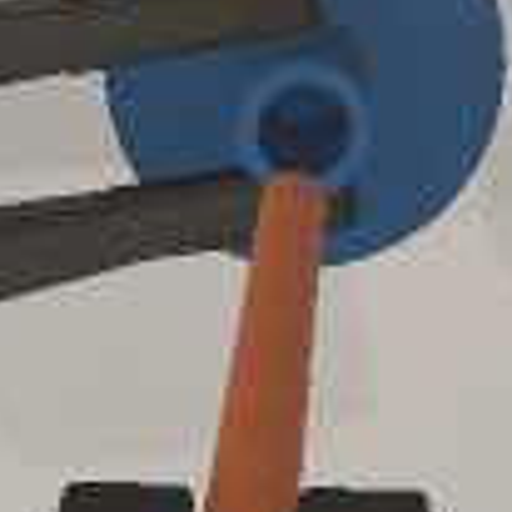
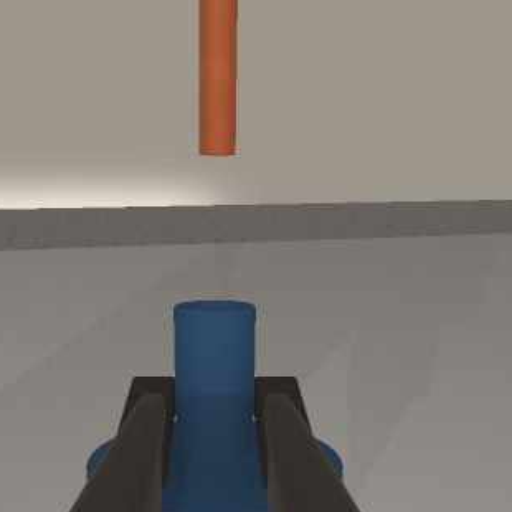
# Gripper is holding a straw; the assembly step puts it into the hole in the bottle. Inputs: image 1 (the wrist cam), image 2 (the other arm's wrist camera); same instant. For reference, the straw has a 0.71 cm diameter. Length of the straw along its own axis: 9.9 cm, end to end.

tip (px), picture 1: [293, 203]
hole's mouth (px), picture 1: [304, 132]
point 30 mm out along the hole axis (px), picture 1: [304, 197]
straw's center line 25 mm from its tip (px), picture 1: [283, 275]
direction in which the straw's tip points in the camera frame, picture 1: [0.07, -0.46, 0.89]
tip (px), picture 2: [217, 154]
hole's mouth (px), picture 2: [214, 305]
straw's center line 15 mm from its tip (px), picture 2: [217, 69]
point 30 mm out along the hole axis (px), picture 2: [214, 152]
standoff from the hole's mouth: 29 mm
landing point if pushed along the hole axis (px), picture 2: [217, 306]
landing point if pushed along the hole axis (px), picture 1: [294, 138]

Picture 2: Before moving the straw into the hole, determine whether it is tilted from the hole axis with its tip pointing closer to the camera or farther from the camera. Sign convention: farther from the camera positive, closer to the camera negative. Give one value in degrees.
2.1

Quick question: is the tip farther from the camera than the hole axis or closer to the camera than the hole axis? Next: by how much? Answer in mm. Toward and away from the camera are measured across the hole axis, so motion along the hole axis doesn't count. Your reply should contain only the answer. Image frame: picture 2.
1 mm closer

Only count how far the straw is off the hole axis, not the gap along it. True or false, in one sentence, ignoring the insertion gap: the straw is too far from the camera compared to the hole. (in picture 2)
False, it is not too far from the camera.
